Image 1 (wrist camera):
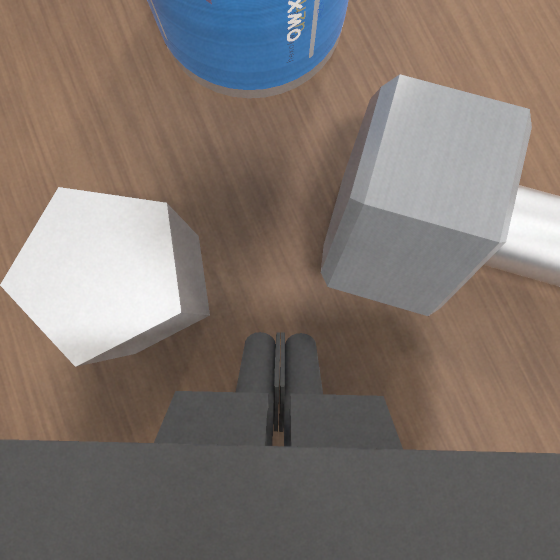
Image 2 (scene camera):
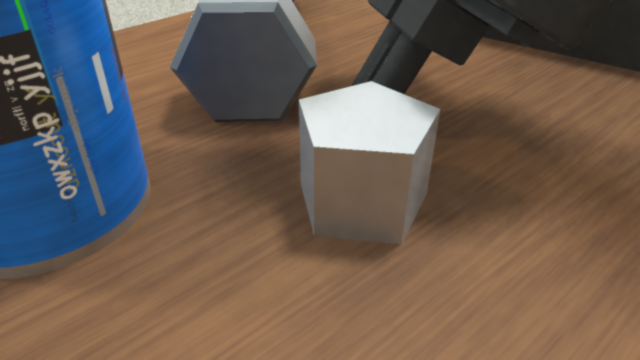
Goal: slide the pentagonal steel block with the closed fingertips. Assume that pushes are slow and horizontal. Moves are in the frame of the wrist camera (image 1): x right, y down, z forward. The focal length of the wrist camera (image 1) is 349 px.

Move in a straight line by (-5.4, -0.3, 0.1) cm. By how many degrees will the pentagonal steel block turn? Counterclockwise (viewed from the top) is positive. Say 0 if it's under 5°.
-26

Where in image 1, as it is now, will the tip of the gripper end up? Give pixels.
(110, 341)

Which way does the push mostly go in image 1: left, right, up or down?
left
